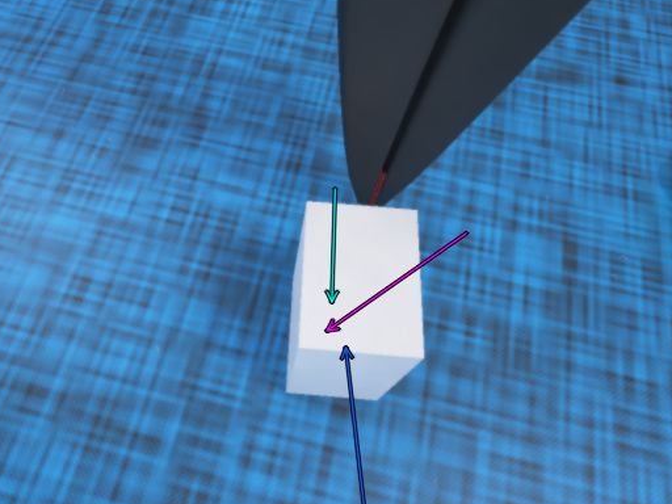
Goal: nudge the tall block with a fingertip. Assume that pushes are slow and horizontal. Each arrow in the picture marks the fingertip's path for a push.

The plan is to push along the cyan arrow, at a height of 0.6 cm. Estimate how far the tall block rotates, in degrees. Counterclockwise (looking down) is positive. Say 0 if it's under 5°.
0
